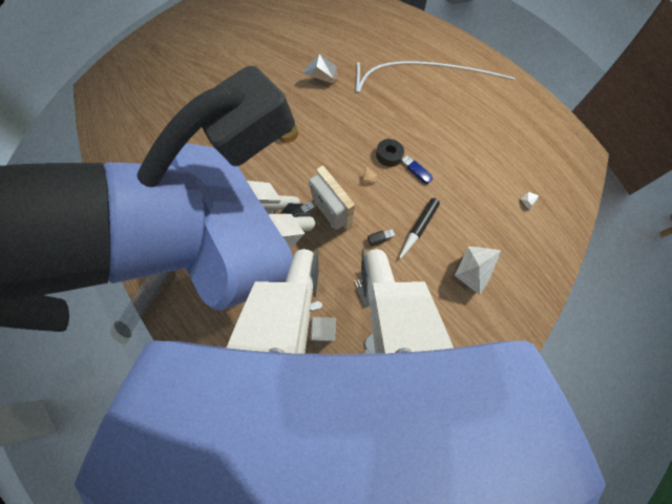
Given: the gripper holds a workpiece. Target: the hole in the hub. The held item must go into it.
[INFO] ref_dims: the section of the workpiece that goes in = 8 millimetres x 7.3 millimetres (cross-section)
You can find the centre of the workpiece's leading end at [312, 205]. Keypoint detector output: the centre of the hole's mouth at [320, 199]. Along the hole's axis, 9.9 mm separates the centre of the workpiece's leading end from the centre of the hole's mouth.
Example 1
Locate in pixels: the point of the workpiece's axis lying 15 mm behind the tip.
[300, 213]

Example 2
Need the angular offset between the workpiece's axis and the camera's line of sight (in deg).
81.9 degrees

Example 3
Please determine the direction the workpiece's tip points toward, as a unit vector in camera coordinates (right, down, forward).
[0.82, -0.56, 0.13]

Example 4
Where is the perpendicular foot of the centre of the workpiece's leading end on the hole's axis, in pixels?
[312, 204]

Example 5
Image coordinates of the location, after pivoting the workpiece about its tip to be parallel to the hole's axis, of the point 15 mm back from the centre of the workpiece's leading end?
[300, 212]

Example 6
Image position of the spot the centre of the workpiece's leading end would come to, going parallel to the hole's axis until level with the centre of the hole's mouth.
[320, 200]

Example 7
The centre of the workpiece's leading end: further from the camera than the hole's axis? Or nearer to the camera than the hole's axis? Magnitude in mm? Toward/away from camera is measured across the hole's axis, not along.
Can't tell exactly from this view: probably between 11.0 mm nearer and 13.0 mm further. A closer look or another angle would help.

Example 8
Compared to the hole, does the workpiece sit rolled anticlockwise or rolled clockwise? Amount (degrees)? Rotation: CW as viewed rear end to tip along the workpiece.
Unclear from this view: somewhere between 14.0 degrees clockwise and 51.0 degrees anticlockwise. I'd look again from closer, or from another side.

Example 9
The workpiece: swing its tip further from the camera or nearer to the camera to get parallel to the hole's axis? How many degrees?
Can't tell exactly from this view: probably between 4.0 degrees nearer and 29.0 degrees further. A closer look or another angle would help.
